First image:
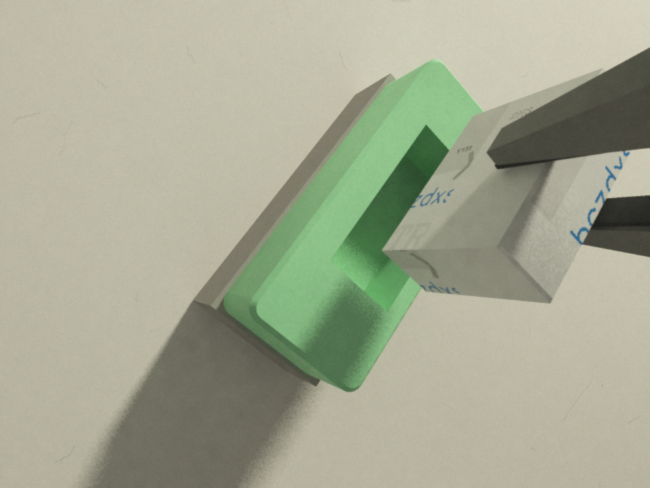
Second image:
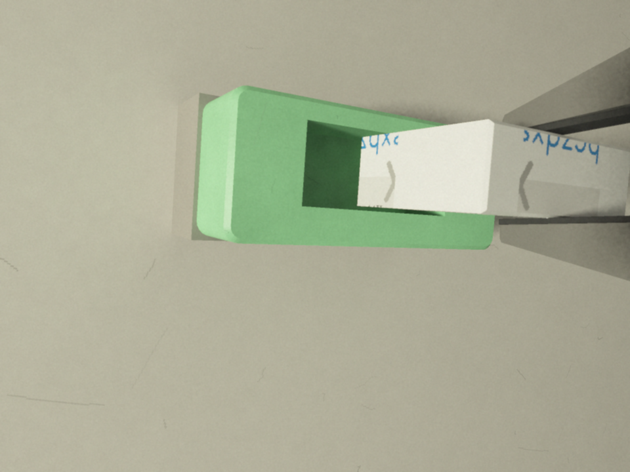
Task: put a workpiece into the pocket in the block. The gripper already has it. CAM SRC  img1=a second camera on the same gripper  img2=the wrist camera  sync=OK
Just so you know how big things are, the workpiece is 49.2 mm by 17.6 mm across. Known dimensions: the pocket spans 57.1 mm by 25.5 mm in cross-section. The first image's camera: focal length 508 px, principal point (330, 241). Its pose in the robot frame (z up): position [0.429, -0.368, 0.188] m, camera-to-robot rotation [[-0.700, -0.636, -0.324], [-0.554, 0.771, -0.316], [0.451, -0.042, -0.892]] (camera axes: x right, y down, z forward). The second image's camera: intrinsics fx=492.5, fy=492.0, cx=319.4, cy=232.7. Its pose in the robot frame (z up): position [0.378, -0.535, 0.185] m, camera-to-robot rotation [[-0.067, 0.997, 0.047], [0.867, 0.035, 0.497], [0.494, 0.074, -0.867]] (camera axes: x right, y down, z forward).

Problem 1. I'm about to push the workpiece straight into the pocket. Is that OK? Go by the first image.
Yes. It's lined up and straight, so slide it straight in.
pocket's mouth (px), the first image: (407, 215)
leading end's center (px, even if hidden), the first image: (448, 201)
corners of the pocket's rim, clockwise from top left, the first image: (426, 124), (473, 176), (387, 312), (329, 260)
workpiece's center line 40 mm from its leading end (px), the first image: (573, 181)
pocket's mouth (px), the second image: (382, 172)
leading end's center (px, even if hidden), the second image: (429, 179)
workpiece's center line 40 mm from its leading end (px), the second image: (559, 177)
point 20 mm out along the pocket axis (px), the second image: (424, 170)
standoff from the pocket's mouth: 22.4 mm
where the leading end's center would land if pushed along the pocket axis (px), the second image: (381, 181)
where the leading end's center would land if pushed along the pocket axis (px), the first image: (401, 209)
